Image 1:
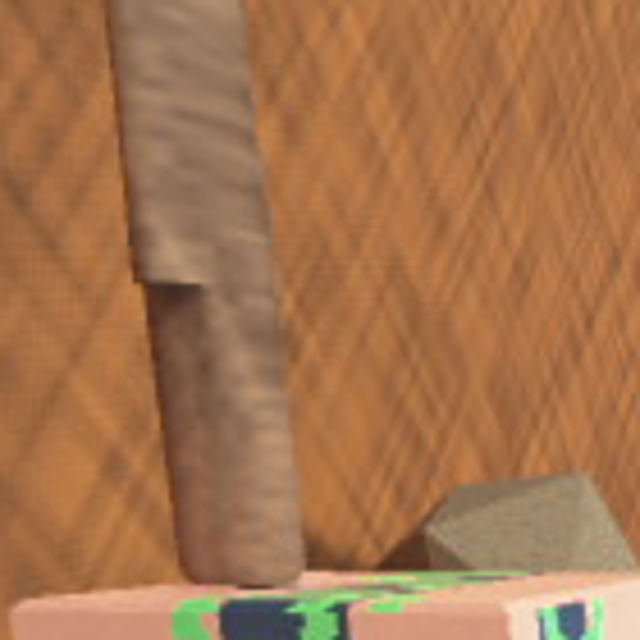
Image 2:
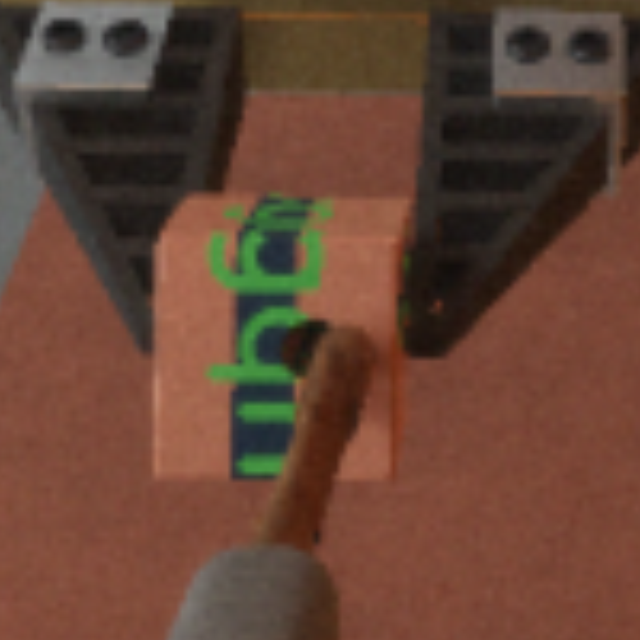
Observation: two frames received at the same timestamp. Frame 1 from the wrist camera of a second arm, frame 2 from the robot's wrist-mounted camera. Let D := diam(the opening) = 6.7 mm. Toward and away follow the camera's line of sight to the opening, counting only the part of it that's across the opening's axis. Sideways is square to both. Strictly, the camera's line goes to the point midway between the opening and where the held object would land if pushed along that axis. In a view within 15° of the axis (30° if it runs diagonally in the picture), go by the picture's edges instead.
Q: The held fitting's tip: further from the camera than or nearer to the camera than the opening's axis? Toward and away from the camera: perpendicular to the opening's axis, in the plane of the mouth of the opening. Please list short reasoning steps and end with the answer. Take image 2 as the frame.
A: Image 2: tip at [347, 351], opening at [314, 351]
Image 1: tip at [245, 583], opening at [307, 586]
Let g be the gap along the axis, d the offset away from image 2's camera, and s the offset to the right in image 2
s ≈ 3.3 mm
In image 2 it looks -1.1 mm out along the axis: 0.33 g + 0.94 d - 0.02 s = -1.1
In image 1 it looks 0.2 mm out along the axis: 1.0 g + 0.04 d + 0.04 s = 0.2
Solving: g = 0.1 mm, d = -1.1 mm
So: Nearer
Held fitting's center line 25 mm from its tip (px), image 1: [189, 121]
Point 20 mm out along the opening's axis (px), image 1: [266, 222]
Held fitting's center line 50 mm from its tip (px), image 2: [283, 559]
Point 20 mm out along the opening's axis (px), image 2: [289, 420]
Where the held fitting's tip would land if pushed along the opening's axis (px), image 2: [347, 351]
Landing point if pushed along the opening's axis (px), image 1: [245, 585]
